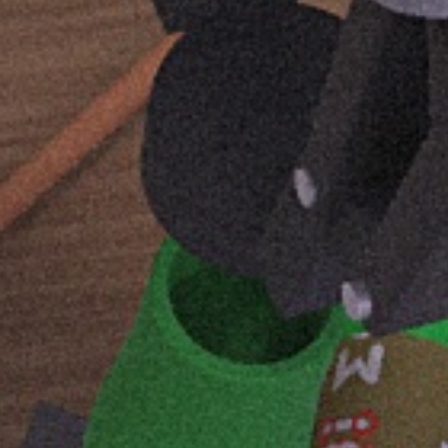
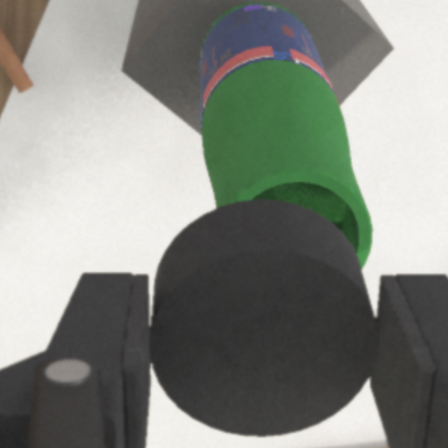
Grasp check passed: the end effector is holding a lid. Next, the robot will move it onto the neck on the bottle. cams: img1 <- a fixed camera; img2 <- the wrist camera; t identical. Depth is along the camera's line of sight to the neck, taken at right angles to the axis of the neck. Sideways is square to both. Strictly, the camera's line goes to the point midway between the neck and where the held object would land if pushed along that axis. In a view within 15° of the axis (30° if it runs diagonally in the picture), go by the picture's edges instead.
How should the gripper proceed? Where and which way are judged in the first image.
Swing the lid's rear end 3° to the right, pivoting on its leading end. Shift the lid 4 mm to the right and 7 mm nearer to the camera. Then guide it straight on.
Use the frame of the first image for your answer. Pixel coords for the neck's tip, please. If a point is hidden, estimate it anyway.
(250, 289)
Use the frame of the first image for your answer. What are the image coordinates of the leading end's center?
(264, 166)
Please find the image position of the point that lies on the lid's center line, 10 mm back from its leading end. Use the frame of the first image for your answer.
(272, 130)
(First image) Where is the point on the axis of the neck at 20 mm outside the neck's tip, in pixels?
(274, 221)
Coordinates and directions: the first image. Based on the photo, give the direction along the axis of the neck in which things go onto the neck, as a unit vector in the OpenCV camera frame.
[0.00, 0.35, 0.94]
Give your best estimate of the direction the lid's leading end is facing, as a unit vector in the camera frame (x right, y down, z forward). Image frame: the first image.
[0.05, 0.34, 0.94]
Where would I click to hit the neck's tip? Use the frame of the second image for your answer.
(295, 241)
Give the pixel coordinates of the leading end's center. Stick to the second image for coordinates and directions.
(258, 292)
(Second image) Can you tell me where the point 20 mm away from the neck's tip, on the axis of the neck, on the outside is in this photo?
(307, 298)
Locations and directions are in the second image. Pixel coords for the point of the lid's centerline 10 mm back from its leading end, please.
(261, 329)
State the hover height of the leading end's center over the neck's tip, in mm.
20 mm
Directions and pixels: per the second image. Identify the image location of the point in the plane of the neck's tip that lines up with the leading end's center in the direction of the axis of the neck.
(251, 234)
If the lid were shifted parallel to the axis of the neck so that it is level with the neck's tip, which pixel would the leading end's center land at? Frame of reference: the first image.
(240, 237)
